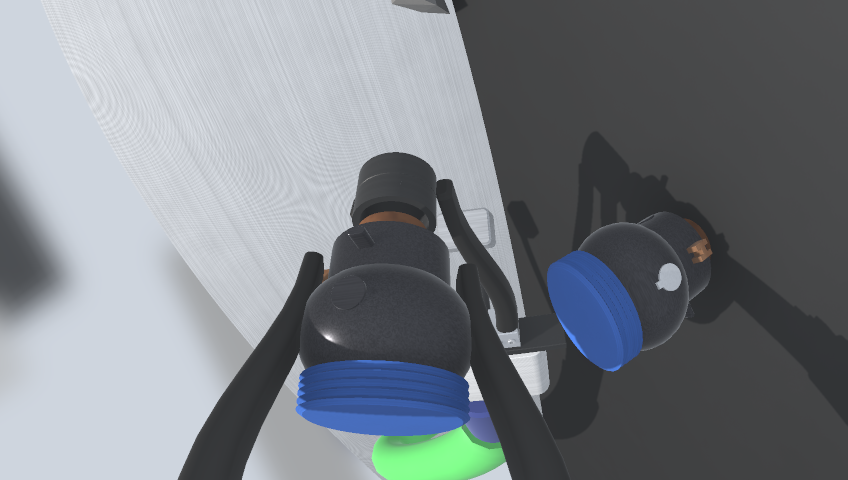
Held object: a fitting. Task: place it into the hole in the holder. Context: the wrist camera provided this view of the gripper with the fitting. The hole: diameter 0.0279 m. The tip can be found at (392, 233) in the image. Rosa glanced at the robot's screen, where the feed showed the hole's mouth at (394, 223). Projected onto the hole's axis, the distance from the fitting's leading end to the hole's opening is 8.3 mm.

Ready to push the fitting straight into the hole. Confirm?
No. Shift the fitting 5.0 mm further from the camera. Then slide it straight in.
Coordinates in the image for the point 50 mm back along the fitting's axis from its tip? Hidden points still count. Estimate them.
(385, 360)
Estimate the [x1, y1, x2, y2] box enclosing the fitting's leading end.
[357, 211, 426, 252]
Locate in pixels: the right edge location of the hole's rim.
(428, 226)
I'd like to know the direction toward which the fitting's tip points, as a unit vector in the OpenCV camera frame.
[0.00, -0.81, 0.59]
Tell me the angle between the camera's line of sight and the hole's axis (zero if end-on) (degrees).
53 degrees
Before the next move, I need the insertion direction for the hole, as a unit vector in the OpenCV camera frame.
[0.01, -0.81, 0.58]
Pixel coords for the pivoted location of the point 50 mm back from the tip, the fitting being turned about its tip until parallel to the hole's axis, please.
(383, 360)
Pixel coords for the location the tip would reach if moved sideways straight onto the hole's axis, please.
(392, 240)
